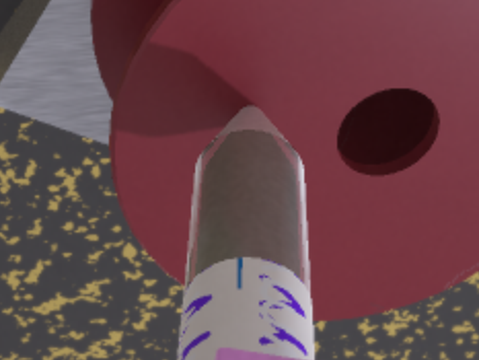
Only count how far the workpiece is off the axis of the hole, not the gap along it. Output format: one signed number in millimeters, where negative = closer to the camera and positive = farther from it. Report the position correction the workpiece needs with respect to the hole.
9.6
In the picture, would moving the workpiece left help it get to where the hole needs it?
No
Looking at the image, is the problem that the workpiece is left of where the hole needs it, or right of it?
It's left of it.
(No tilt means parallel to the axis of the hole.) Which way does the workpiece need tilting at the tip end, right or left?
Left
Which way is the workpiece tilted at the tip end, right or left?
Right
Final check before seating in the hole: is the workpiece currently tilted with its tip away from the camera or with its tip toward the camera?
It is tilted with its tip 7° away from the camera.
